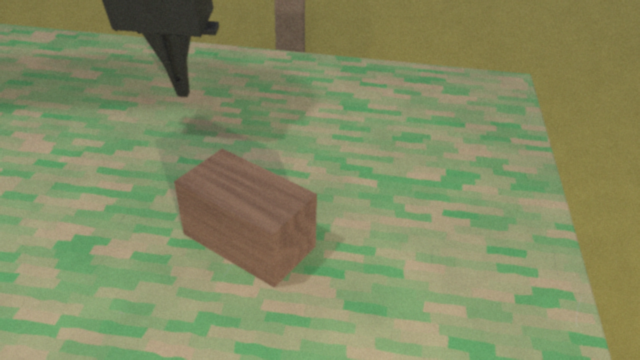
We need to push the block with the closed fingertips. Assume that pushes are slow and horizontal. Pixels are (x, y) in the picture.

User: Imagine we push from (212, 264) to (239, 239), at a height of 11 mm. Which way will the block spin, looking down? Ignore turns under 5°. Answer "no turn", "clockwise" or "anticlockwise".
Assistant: no turn
